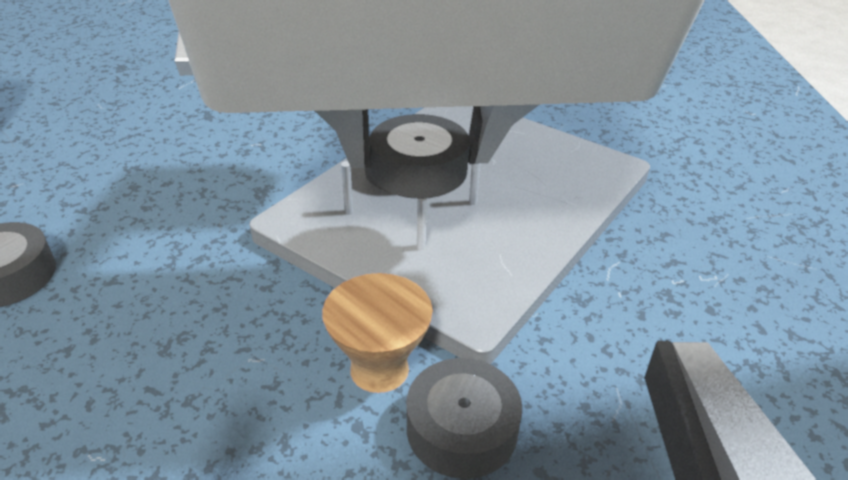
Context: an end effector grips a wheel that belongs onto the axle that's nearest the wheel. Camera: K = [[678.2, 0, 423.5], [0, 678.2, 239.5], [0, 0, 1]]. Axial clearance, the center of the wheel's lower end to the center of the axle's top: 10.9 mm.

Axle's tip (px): (422, 198)
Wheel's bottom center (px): (419, 171)
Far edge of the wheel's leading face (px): (419, 146)
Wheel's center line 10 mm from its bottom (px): (419, 145)
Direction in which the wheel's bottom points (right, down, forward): [-0.02, 0.77, 0.64]
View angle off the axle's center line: 54 degrees
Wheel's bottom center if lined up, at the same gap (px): (422, 171)
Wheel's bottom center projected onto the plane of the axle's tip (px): (418, 198)
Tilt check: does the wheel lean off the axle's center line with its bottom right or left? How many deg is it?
0 degrees
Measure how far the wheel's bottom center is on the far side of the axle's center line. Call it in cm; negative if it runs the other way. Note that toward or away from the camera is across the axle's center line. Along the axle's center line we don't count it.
-0.04
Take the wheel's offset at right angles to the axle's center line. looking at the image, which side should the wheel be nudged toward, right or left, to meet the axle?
right
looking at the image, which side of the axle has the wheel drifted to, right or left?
left
